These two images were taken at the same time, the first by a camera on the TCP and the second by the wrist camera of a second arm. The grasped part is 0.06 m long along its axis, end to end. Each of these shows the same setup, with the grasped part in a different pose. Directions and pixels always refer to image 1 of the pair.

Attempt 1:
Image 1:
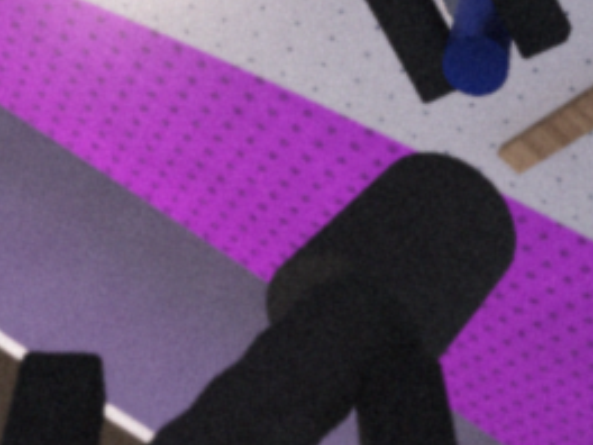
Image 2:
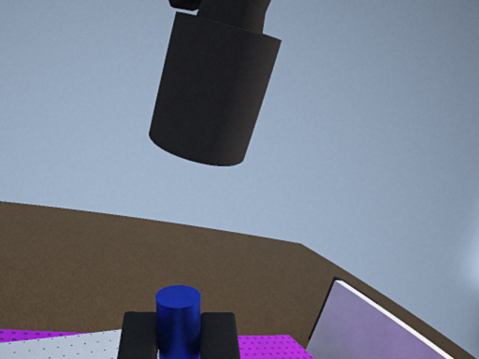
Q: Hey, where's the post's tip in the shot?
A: (476, 66)

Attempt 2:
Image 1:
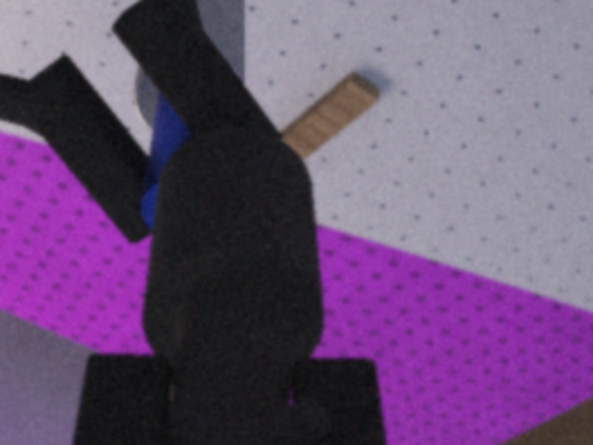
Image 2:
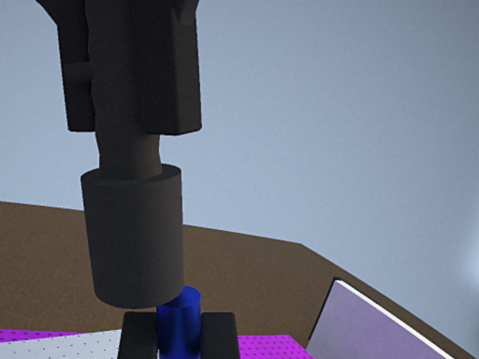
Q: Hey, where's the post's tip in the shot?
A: (178, 210)

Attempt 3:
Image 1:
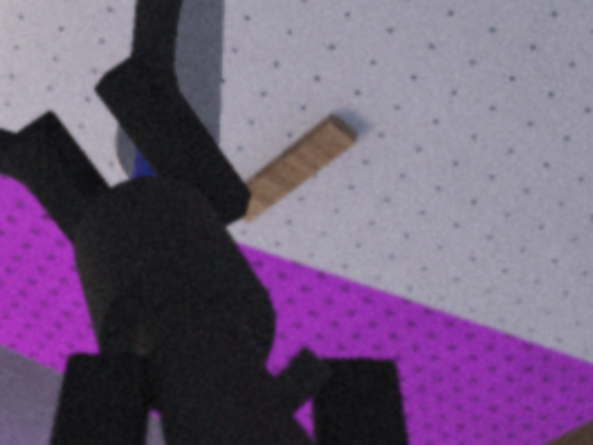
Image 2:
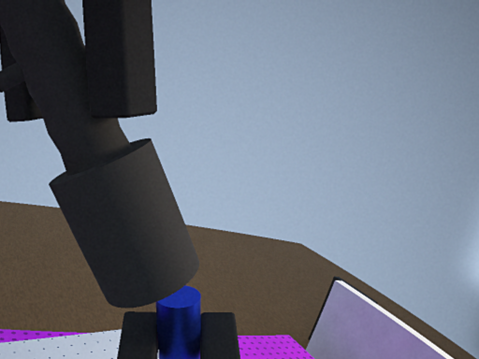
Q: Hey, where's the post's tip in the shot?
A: (152, 260)

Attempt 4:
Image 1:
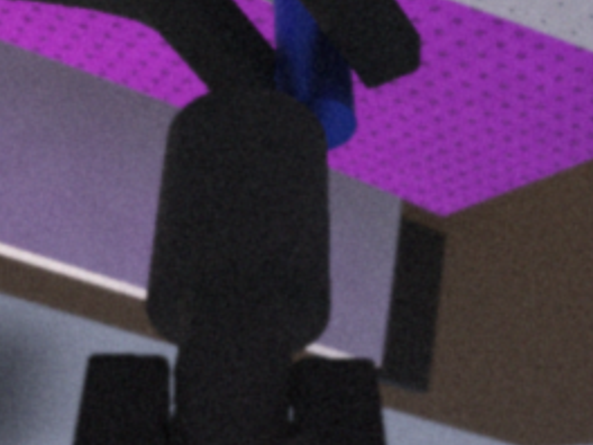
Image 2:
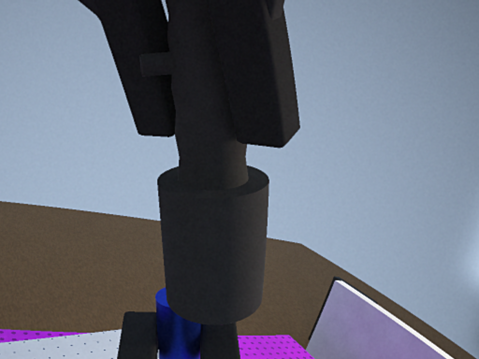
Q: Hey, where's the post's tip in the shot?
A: (317, 126)
